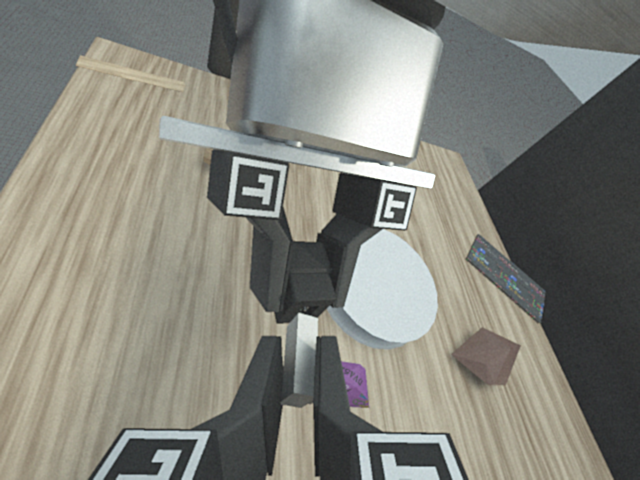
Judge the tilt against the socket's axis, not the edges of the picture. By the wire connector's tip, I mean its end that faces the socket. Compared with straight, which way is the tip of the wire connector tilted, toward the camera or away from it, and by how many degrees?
Away from the camera, 12°
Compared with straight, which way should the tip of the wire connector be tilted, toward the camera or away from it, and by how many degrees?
Toward the camera, 12°
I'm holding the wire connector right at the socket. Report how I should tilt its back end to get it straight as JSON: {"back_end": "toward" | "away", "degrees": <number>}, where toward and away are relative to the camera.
{"back_end": "away", "degrees": 12}
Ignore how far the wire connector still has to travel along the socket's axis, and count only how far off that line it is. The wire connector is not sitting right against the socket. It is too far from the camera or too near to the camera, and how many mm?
Too near to the camera, by 10.7 mm.
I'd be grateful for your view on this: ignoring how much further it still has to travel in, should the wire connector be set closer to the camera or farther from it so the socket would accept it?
farther
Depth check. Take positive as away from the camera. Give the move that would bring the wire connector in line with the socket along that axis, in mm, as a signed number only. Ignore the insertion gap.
+10.7
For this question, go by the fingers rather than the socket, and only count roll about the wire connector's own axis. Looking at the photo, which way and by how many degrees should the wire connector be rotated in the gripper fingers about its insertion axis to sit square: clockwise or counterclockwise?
counterclockwise, 29°
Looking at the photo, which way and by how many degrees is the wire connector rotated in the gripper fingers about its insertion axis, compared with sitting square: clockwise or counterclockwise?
clockwise, 29°
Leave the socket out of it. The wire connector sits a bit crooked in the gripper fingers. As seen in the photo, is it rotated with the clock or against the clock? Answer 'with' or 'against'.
with
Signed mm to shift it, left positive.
-2.0 mm
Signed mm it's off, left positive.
2.0 mm
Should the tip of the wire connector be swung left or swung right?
It should be swung left.
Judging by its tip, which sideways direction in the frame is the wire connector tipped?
Right
